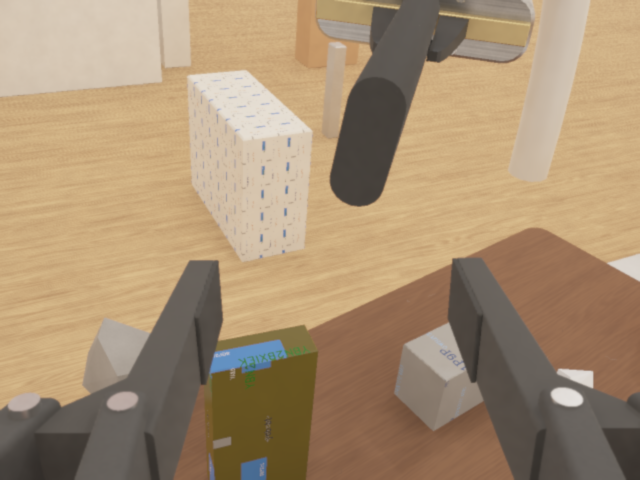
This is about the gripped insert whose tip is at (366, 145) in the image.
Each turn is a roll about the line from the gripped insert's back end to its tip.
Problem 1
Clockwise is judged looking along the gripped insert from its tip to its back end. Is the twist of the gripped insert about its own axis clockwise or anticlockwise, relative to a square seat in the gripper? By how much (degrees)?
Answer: 6.9° clockwise
